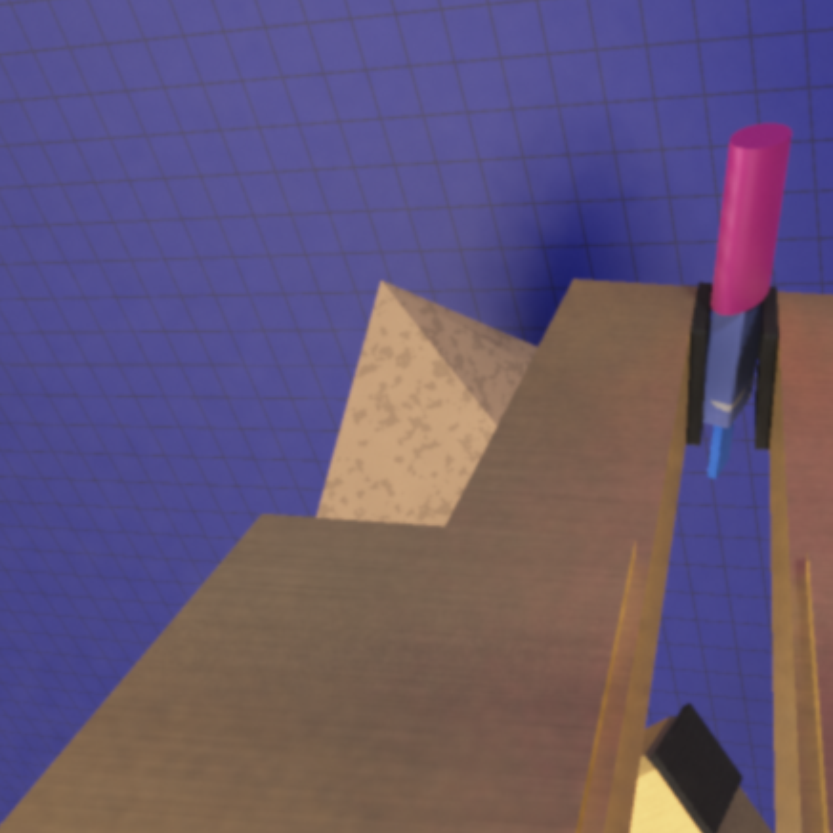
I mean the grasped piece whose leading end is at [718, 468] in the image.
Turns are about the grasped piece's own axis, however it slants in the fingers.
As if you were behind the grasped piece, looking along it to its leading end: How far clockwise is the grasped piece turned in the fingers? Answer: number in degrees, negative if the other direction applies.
16.4

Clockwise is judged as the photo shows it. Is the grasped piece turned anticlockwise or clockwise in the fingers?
Clockwise
